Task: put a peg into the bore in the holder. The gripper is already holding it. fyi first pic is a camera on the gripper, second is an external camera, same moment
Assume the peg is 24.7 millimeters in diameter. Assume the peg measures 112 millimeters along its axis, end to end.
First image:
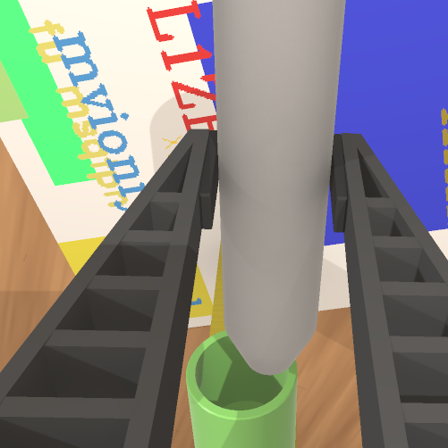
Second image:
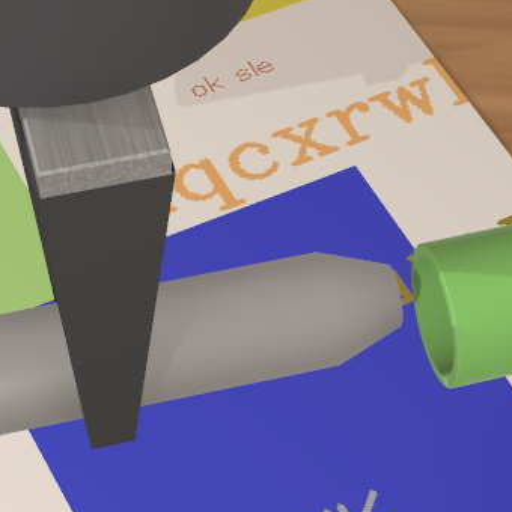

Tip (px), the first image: x=269, y=354
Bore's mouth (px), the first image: x=241, y=369
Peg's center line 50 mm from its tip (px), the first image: x=273, y=217
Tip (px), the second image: x=393, y=295
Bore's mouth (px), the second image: x=433, y=316
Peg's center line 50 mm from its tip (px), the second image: x=165, y=341
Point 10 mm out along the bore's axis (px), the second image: x=388, y=326
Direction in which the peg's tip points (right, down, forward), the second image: [0.97, -0.20, 0.16]
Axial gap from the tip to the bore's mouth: 0.64 cm
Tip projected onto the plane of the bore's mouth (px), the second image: x=422, y=289
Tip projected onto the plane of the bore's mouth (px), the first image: x=269, y=369
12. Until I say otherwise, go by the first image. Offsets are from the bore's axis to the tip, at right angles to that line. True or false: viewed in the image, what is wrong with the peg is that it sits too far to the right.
True
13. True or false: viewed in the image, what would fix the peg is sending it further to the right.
False
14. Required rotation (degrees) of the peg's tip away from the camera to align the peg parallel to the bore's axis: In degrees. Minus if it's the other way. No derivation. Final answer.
0
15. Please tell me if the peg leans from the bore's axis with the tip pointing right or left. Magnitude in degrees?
Left, 1°
